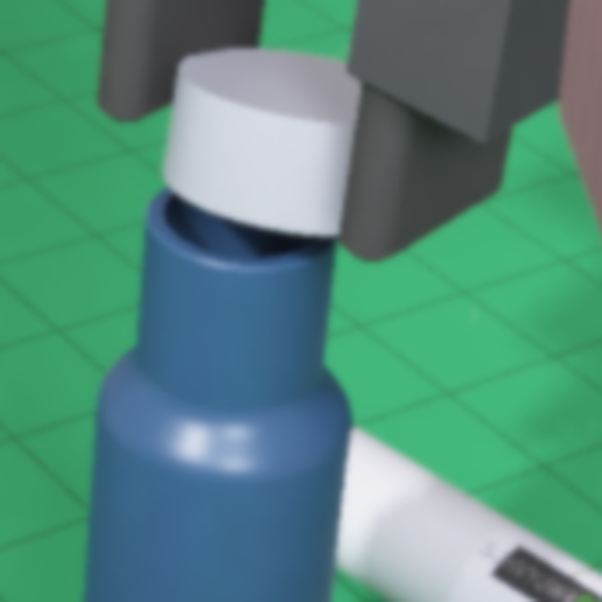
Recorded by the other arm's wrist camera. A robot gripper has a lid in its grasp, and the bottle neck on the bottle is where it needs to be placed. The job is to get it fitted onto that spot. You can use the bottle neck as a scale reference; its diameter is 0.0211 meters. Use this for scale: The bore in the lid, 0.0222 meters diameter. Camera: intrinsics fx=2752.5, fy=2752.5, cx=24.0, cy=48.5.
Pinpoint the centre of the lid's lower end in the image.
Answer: (287, 193)

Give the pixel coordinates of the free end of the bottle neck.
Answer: (242, 217)

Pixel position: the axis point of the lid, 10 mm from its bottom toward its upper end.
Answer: (302, 104)

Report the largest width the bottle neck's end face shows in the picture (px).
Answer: 186

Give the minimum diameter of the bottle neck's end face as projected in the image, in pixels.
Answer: 92

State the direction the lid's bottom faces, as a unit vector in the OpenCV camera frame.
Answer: [-0.13, 0.96, 0.26]

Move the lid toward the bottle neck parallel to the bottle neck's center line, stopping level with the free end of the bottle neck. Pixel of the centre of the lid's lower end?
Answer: (283, 232)

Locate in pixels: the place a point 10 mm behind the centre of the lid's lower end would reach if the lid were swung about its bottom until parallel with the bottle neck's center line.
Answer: (296, 110)

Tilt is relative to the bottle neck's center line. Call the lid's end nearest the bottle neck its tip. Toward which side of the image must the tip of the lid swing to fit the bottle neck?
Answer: Right

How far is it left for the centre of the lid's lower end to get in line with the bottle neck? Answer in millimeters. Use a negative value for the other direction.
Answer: 5

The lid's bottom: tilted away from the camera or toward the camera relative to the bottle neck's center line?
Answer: toward

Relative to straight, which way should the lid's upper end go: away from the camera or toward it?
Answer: Its upper end should go toward the camera.

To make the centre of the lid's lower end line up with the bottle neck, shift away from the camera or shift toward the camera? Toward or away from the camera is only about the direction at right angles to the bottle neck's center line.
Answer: away
